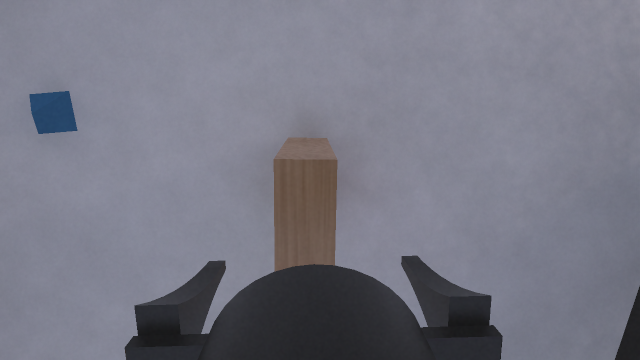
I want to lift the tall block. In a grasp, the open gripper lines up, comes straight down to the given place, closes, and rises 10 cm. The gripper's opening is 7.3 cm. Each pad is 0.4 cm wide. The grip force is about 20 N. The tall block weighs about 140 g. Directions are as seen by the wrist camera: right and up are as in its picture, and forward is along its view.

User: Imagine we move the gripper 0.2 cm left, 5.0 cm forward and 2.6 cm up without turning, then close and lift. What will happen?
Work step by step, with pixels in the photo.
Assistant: Open fingertips: (245, 197) and (378, 194)
Their height above the table: 9.8 cm
Way in: clear.
The fingers overlap it by 2.1 cm from their tips.
Width at the pads: 3.1 cm
Once gripped, the pads press on it head-on.
Weight: about 140 g
Center of mass: (306, 193), 0.8 cm horizontally from the middle of where it's gripped
The pads can hold that.
Answer: It's held firmly, and lifts cleanly.

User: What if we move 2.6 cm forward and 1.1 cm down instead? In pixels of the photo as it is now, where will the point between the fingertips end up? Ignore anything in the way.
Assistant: (314, 272)

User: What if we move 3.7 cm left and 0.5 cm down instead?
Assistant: (223, 273)

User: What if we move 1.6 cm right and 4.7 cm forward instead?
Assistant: (344, 243)

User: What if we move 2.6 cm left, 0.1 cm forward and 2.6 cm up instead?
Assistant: (252, 199)
